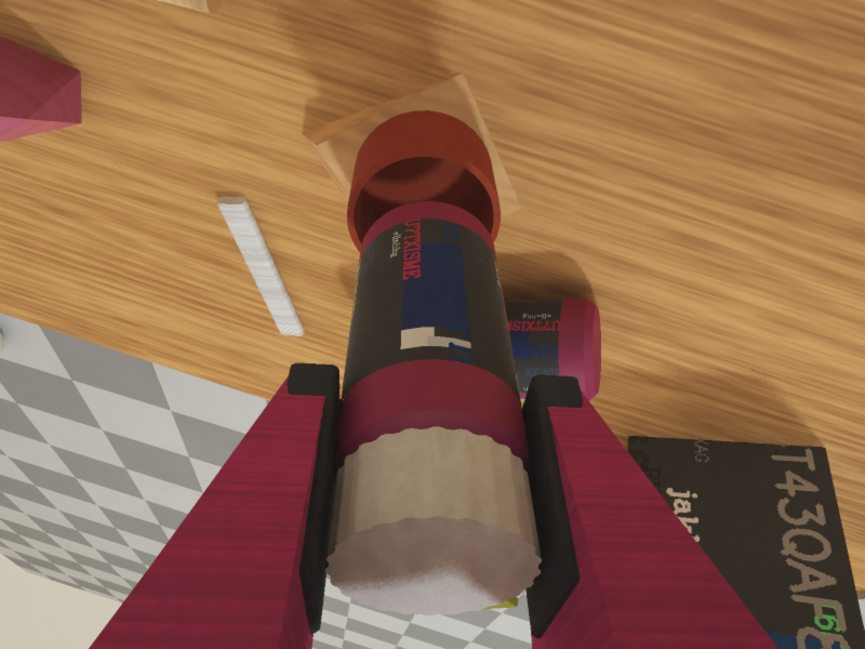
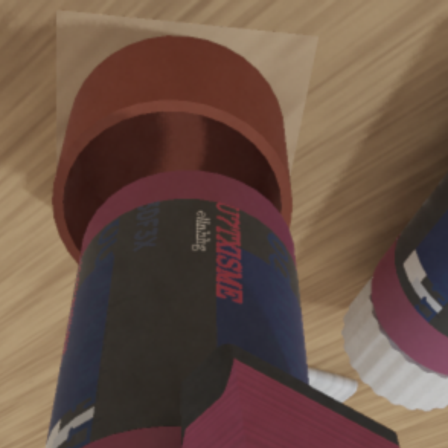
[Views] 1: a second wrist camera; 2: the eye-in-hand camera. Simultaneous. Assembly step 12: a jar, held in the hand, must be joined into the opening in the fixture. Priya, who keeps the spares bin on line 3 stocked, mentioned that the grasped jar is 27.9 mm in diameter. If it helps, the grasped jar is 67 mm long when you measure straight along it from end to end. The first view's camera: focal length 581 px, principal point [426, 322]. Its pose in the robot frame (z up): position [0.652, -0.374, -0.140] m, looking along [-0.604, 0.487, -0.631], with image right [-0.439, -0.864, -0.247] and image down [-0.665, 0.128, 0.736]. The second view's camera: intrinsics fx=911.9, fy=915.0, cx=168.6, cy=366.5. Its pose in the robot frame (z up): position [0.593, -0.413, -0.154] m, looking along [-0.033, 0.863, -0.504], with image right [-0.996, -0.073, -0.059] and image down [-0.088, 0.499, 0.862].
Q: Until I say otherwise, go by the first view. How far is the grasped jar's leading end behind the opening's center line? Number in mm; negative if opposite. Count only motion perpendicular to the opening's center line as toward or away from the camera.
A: 2.5
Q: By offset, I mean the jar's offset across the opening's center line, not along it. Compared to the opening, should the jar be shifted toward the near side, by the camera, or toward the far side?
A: Toward the near side, 2.5 mm.
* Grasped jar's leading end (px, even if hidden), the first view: [427, 255]
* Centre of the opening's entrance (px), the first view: [423, 221]
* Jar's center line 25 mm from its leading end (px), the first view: [429, 337]
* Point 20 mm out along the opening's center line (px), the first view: [424, 278]
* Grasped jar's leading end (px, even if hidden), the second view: [188, 254]
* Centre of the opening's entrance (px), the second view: [171, 211]
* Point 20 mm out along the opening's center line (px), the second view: [166, 303]
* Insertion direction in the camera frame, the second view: [0.04, -0.68, 0.73]
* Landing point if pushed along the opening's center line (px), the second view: [189, 216]
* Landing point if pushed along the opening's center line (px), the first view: [427, 231]
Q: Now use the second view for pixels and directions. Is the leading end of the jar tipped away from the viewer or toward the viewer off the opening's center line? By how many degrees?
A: 0°
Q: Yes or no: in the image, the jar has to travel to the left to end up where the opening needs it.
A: Yes
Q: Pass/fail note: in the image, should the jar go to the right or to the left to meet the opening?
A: To the left
